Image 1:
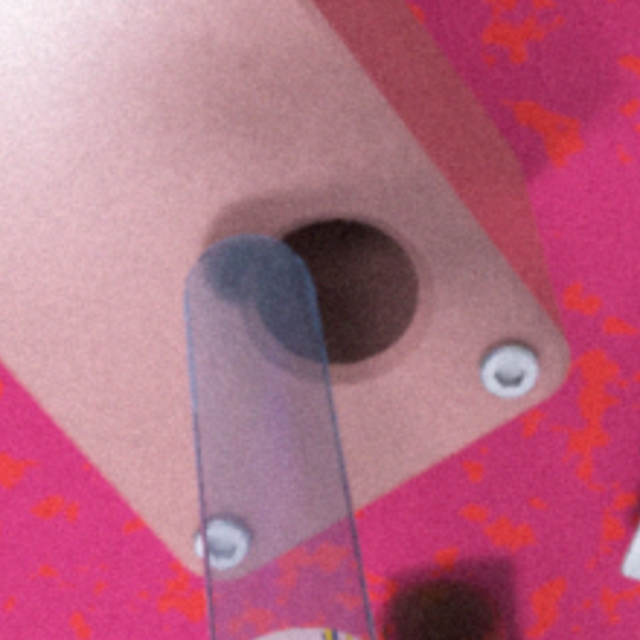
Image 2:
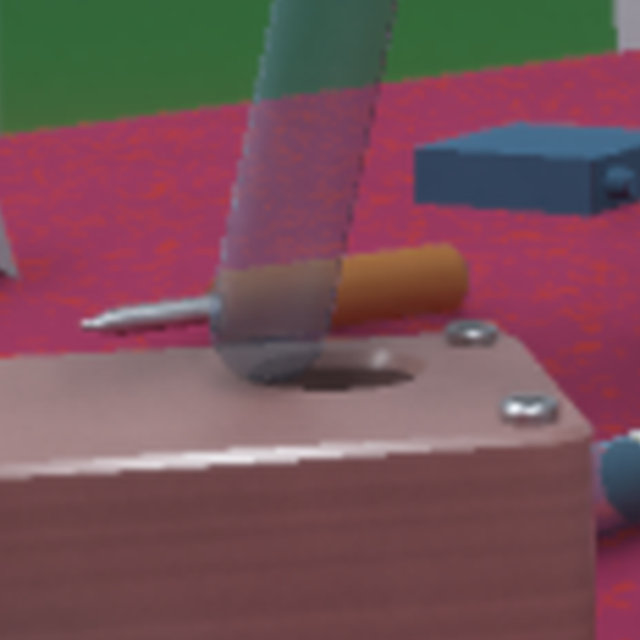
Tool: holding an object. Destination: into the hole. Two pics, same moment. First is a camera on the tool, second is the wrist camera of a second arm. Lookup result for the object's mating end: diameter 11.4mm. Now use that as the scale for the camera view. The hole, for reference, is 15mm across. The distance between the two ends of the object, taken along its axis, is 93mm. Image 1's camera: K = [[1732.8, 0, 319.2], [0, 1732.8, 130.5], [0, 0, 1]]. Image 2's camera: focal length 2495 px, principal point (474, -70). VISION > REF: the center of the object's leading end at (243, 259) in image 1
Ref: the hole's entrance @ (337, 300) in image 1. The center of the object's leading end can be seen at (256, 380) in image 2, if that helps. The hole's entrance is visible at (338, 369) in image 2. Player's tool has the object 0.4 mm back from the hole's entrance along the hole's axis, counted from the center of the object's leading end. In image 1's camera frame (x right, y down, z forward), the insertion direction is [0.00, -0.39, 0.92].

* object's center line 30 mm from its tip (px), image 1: (275, 509)
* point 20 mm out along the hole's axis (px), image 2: (333, 165)
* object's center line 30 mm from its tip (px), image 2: (321, 72)
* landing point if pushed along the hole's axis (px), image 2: (256, 384)
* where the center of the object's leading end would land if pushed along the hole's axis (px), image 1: (244, 257)
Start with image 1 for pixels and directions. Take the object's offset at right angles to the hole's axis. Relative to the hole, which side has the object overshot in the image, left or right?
Left
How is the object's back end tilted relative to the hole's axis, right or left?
right
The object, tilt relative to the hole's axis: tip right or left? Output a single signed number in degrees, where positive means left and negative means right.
7
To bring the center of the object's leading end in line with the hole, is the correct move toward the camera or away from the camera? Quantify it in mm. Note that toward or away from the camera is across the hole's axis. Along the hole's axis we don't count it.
away, 4.0 mm
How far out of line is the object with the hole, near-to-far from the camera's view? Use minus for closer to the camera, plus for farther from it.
-4.0 mm
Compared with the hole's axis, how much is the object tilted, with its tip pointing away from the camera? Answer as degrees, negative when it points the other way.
-11
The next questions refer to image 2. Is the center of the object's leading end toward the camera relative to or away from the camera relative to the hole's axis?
toward
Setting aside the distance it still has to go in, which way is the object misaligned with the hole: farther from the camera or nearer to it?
Nearer
